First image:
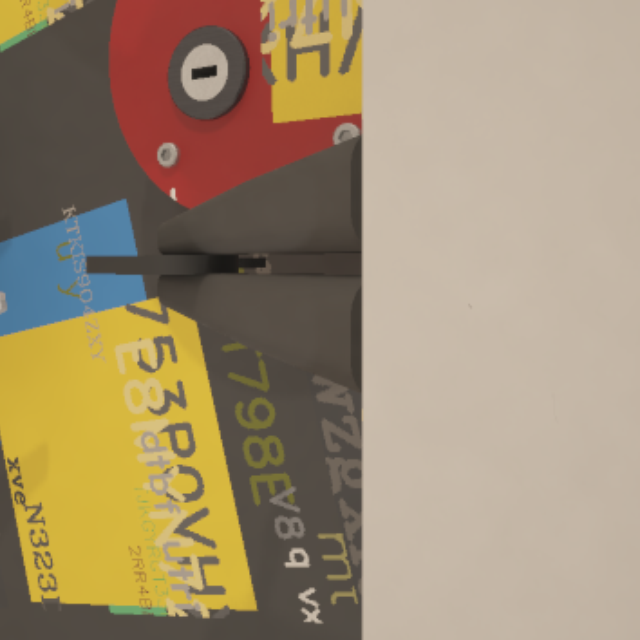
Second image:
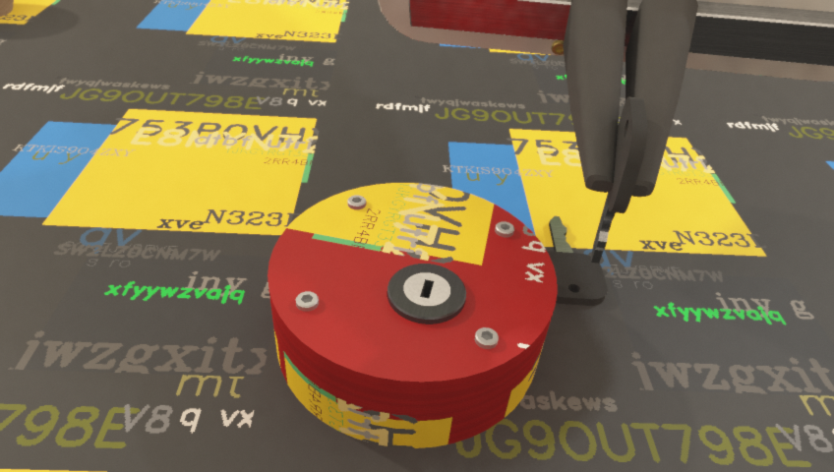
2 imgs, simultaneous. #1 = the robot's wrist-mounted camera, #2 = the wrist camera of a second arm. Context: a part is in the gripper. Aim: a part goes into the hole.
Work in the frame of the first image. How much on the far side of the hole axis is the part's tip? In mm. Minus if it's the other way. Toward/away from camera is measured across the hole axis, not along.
-22.5
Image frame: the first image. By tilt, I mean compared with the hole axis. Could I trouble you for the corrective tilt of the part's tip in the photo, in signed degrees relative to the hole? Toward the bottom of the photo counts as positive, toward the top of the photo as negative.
-1.9°
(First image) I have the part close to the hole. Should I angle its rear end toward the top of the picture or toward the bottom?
Bottom
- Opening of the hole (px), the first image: [204, 72]
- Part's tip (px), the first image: [259, 262]
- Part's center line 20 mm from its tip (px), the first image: [204, 263]
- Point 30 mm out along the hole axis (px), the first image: [119, 51]
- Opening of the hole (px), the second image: [427, 288]
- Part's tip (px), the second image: [595, 260]
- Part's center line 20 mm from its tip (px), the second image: [612, 200]
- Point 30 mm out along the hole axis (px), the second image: [436, 195]
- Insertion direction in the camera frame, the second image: [-0.06, 0.77, 0.64]
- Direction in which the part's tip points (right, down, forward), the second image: [-0.02, 0.76, 0.65]
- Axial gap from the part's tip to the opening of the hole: 6.4 mm
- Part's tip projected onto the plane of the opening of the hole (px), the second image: [589, 277]
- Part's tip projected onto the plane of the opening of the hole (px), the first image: [274, 261]
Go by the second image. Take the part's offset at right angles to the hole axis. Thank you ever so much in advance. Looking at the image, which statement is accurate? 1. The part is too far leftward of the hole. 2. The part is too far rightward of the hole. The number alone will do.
2
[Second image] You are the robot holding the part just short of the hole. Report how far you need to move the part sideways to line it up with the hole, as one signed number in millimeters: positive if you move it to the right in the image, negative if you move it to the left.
-40.9 mm
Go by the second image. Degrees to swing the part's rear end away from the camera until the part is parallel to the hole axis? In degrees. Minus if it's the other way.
+1.5
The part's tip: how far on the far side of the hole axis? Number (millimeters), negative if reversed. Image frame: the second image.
+18.6
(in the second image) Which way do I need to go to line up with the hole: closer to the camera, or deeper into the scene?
Closer to the camera.
